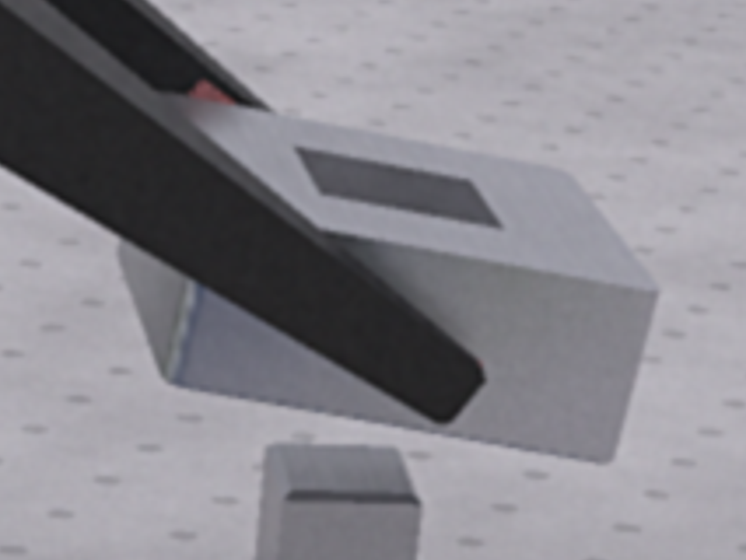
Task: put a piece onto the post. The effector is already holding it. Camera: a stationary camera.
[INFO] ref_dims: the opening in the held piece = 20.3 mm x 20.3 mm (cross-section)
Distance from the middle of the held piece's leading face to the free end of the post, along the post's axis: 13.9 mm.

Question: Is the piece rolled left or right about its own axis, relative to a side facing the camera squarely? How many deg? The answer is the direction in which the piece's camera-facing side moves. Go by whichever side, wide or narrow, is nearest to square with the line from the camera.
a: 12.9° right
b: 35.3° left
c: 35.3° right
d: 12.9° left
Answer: a

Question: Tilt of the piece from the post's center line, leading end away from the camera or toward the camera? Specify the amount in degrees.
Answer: toward, 5.2°

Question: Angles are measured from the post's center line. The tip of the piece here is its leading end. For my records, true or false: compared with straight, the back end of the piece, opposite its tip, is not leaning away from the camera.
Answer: False

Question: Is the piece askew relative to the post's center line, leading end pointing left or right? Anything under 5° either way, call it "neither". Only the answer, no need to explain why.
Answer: left

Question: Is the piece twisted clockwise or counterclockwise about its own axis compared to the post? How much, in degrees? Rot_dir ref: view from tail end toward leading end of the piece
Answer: 0.0°

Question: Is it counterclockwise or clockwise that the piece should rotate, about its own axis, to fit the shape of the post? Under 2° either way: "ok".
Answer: ok

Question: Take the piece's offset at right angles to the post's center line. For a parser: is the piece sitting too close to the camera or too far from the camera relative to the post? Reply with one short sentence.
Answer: It is too close to the camera.

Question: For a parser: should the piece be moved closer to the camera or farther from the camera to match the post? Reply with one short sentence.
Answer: It should be moved farther from the camera.
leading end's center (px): (355, 355)
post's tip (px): (343, 467)
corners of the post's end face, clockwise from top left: (275, 442), (394, 446), (413, 493), (290, 489)
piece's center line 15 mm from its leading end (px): (388, 223)
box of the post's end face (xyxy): [275, 442, 413, 493]
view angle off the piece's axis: 74.8°
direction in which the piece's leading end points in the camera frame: [-0.22, 0.93, 0.29]
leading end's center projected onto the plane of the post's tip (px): (343, 474)
